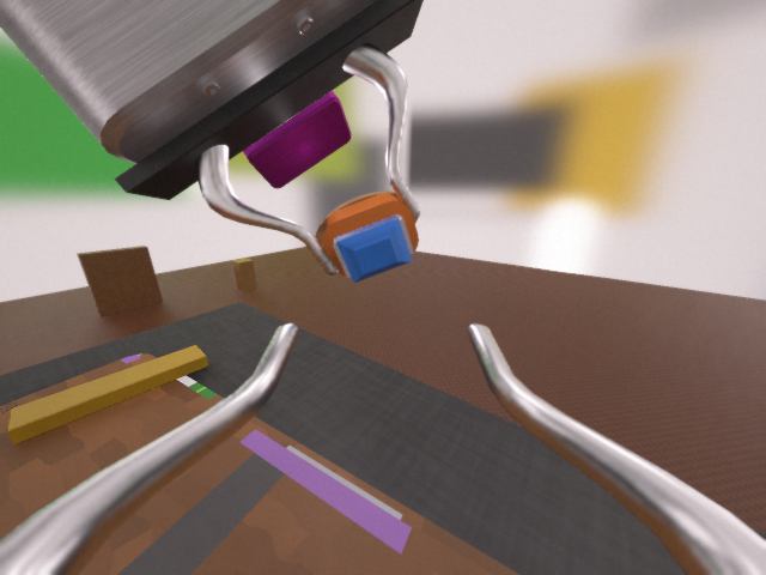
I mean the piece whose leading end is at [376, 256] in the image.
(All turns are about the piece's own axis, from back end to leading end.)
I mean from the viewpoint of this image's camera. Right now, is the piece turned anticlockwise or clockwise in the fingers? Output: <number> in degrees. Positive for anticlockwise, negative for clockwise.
-12
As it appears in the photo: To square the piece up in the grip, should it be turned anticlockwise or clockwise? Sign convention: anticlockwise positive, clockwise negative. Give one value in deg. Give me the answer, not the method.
12
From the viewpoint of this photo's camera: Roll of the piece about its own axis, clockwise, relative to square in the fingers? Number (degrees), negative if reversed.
12
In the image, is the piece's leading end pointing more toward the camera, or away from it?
toward
